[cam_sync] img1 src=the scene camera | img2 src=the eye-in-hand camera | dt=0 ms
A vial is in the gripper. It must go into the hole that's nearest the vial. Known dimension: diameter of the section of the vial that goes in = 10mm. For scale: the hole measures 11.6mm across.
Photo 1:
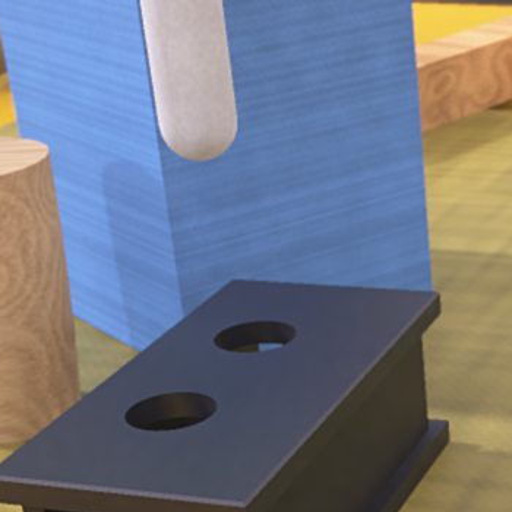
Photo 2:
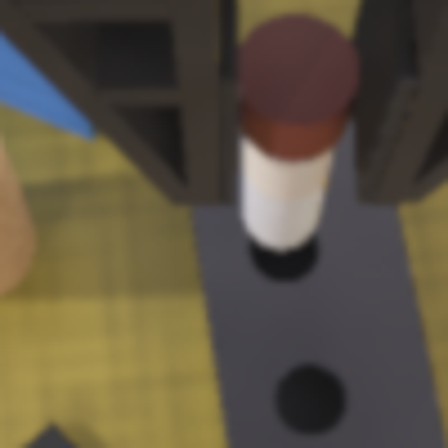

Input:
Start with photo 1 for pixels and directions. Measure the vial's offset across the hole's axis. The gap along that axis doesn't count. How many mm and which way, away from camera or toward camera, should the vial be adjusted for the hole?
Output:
2 mm away from the camera.
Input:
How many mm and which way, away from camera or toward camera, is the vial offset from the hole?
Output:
2 mm toward the camera.
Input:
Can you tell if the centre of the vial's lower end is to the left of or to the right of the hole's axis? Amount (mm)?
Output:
4 mm left
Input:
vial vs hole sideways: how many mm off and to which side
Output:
4 mm, left
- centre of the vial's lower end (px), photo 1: (203, 158)
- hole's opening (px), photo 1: (255, 336)
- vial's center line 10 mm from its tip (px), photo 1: (192, 81)
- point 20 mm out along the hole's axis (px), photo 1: (237, 197)
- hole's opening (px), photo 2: (284, 248)
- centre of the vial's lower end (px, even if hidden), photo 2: (280, 221)
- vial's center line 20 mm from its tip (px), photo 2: (285, 170)
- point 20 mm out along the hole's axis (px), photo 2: (291, 209)
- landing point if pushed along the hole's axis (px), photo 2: (273, 271)
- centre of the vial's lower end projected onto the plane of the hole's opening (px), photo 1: (228, 344)
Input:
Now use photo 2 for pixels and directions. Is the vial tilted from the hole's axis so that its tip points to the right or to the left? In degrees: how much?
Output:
0°
